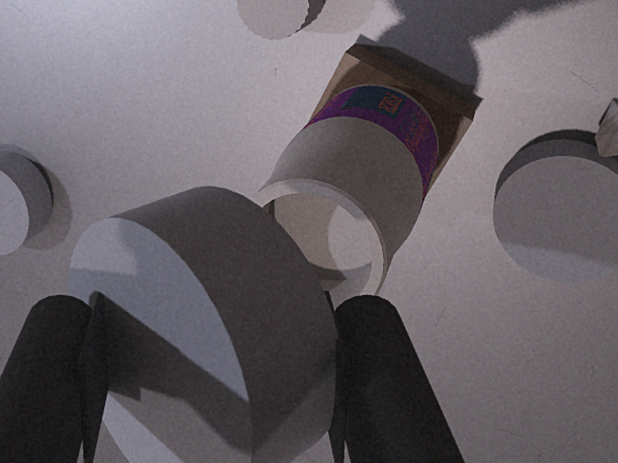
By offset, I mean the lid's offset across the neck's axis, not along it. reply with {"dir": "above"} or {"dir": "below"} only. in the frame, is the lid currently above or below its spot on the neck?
{"dir": "above"}
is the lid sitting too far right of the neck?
yes
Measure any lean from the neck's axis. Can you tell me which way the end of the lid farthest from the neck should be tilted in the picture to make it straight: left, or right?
Right
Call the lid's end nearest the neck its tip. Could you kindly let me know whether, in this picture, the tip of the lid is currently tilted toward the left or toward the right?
The tip is tilted toward the right.
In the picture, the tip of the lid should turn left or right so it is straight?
left
